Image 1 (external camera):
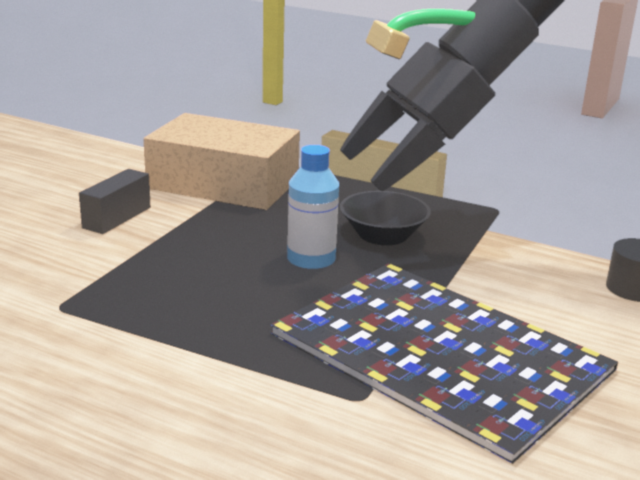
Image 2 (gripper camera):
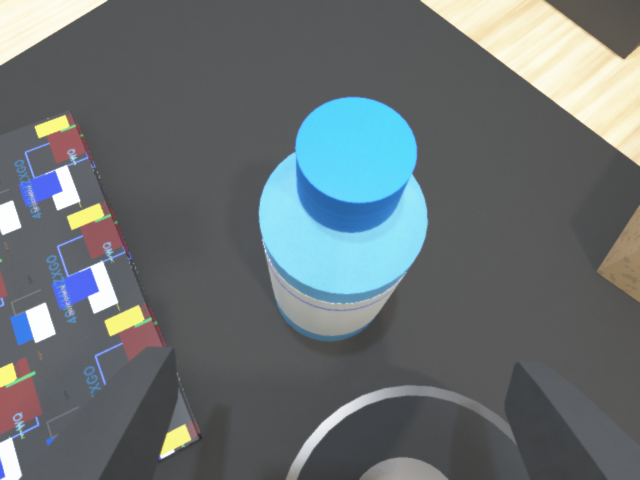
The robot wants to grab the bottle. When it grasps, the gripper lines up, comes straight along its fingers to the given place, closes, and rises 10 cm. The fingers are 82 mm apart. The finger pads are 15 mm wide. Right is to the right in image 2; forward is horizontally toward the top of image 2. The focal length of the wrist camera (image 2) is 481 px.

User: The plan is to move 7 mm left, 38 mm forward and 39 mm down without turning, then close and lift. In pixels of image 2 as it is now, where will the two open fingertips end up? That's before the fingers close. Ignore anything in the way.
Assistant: [196, 269] and [430, 279]

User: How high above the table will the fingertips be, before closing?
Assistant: 54 mm

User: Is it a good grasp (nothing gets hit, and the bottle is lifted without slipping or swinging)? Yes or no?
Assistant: Yes

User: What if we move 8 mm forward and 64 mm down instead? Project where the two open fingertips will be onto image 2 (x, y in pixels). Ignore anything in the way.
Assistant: [220, 365] and [438, 373]

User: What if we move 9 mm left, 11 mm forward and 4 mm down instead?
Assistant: [152, 328] and [464, 341]

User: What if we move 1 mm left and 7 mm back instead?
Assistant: [169, 399] and [508, 412]

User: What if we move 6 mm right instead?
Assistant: [200, 370] and [531, 383]
